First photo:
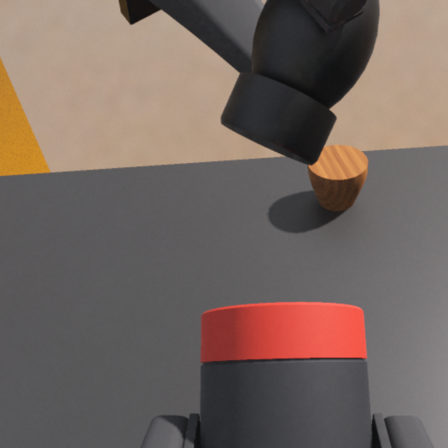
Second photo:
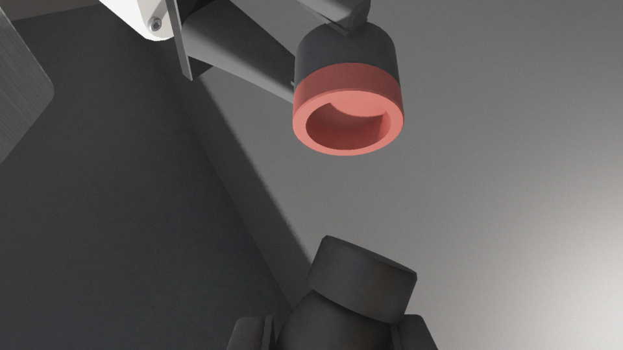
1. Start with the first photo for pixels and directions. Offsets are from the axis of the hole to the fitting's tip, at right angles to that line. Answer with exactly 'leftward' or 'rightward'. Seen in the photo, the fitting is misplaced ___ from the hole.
leftward

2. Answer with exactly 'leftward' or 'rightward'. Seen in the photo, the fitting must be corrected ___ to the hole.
rightward

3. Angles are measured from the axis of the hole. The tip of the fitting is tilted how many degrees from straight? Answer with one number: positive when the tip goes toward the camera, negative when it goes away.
-20°

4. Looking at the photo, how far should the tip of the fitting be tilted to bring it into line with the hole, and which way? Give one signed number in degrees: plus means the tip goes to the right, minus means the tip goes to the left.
26°

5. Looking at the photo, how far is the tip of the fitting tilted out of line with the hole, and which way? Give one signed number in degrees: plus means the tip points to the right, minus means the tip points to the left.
-26°

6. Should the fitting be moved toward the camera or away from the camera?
toward the camera

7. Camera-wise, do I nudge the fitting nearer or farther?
nearer
